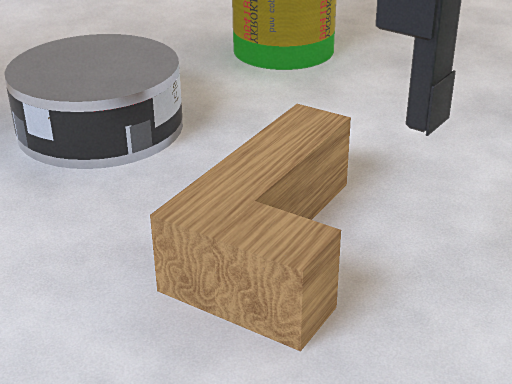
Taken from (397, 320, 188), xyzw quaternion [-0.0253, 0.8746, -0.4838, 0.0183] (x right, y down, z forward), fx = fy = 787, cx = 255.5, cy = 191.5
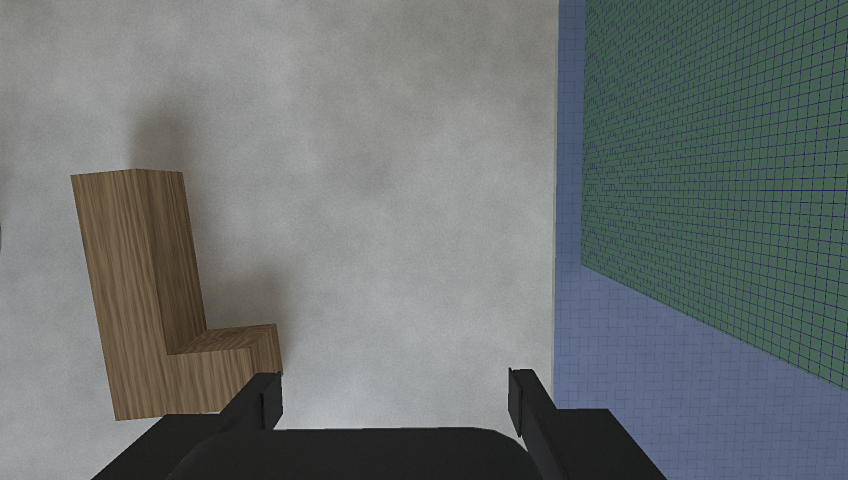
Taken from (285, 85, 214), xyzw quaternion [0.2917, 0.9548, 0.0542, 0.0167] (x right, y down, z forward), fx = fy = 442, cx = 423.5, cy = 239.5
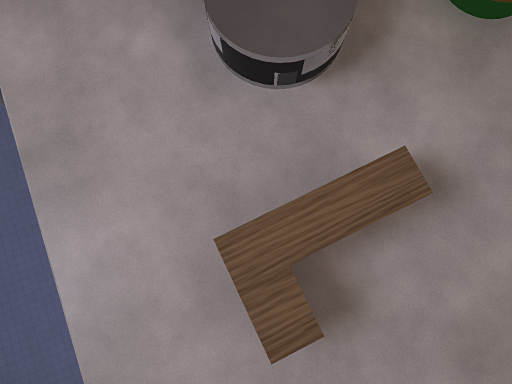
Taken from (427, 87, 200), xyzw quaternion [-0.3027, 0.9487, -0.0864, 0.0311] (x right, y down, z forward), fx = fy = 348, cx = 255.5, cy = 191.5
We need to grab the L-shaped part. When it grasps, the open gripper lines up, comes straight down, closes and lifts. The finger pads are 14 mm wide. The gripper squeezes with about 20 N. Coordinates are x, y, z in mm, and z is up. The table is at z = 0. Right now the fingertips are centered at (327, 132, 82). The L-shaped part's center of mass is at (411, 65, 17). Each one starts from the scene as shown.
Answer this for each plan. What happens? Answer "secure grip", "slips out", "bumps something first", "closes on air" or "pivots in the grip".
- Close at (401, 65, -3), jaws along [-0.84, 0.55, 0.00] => bumps something first
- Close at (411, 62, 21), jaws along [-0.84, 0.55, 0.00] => secure grip
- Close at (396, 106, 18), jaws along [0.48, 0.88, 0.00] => secure grip
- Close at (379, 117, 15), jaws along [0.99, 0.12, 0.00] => slips out
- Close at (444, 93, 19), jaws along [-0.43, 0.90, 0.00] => slips out
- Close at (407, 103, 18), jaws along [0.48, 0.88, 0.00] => secure grip
